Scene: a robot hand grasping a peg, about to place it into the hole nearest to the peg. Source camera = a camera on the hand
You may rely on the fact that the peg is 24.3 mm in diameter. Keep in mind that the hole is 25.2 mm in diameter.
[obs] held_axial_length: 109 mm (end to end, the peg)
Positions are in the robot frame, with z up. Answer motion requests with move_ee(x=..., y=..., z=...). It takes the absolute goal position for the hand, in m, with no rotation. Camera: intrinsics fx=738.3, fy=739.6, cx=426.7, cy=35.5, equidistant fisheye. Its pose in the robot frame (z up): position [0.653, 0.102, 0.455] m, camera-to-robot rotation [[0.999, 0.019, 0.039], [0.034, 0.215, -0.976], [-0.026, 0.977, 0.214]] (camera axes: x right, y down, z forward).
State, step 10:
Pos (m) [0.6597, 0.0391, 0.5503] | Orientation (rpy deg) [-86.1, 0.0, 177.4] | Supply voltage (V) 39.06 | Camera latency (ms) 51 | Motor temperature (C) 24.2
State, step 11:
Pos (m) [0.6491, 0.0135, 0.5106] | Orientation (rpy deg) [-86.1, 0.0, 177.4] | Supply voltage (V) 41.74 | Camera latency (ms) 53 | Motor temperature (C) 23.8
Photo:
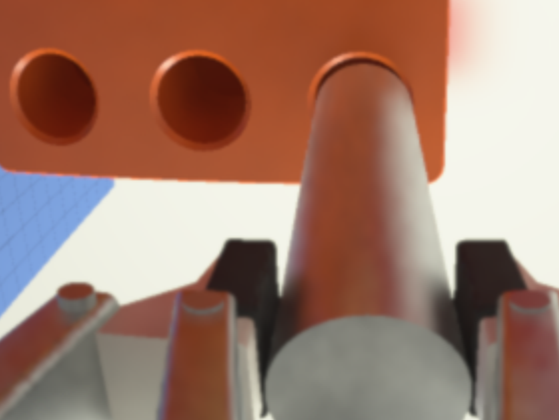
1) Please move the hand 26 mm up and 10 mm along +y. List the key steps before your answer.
Now at [0.6491, 0.0135, 0.5106]
Move by [0.0000, 0.0100, 0.0260]
x: 0.6491 + 0.0000 = 0.6491
y: 0.0135 + 0.0100 = 0.0235
z: 0.5106 + 0.0260 = 0.5366
=> move_ee(x=0.6491, y=0.0235, z=0.5366)
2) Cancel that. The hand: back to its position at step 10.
move_ee(x=0.6597, y=0.0391, z=0.5503)
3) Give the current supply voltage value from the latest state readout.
41.74 V
